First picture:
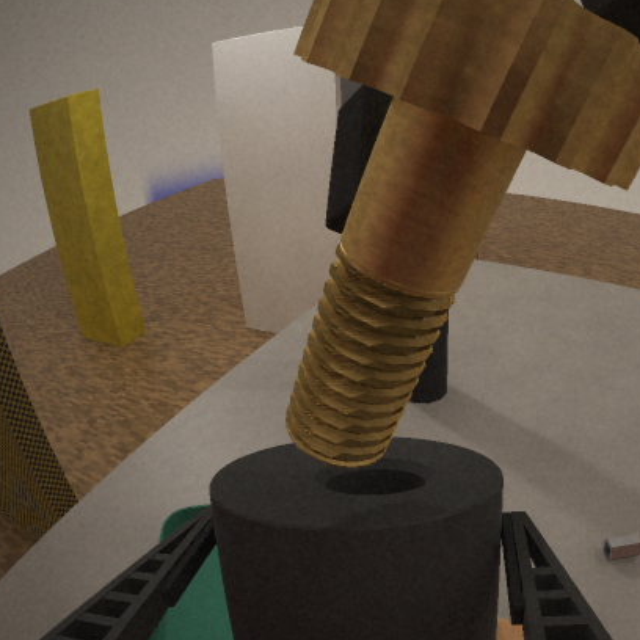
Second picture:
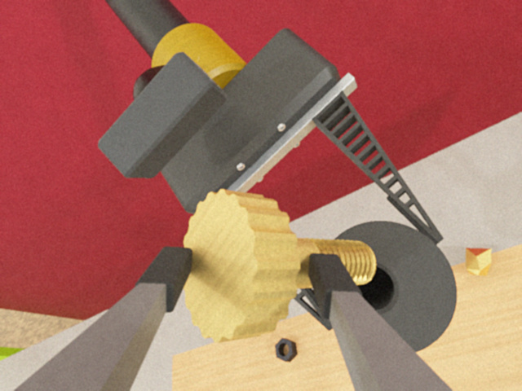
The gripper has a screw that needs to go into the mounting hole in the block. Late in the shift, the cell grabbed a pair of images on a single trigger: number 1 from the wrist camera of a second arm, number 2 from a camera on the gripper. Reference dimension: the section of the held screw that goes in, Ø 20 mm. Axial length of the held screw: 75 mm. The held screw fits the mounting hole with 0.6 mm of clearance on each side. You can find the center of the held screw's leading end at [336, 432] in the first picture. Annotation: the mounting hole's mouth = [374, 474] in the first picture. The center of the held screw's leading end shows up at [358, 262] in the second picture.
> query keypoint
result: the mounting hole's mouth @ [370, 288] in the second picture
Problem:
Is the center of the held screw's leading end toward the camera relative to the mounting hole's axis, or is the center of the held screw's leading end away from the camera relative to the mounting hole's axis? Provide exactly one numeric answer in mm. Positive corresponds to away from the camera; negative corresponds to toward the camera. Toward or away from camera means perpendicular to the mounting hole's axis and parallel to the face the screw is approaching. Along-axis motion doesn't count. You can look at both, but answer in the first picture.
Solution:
-11.3
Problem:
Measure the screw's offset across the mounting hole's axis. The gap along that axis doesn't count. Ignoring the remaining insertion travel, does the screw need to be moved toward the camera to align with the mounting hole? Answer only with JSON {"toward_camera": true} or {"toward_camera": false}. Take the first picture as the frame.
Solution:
{"toward_camera": false}
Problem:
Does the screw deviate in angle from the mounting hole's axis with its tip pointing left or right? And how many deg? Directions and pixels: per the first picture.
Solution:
18° left
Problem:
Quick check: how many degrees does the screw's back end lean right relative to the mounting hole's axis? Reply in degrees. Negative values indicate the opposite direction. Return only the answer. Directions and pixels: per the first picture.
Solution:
18
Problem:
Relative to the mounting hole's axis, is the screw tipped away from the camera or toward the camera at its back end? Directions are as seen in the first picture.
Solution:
Toward
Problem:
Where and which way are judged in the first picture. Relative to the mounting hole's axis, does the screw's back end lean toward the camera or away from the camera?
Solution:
Toward
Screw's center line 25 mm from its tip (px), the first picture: [379, 316]
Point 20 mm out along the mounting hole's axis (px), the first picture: [372, 379]
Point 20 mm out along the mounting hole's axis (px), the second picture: [369, 294]
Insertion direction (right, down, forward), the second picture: [0.34, 0.12, 0.93]
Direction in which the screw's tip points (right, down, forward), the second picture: [0.80, 0.12, 0.59]
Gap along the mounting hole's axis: 12.0 mm
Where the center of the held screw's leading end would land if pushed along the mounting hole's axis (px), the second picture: [360, 261]
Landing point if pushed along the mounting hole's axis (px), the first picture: [339, 494]
